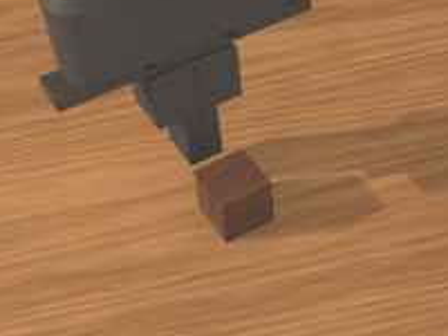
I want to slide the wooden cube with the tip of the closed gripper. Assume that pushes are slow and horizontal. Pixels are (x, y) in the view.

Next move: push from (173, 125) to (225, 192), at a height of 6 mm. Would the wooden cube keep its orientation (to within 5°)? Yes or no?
Yes
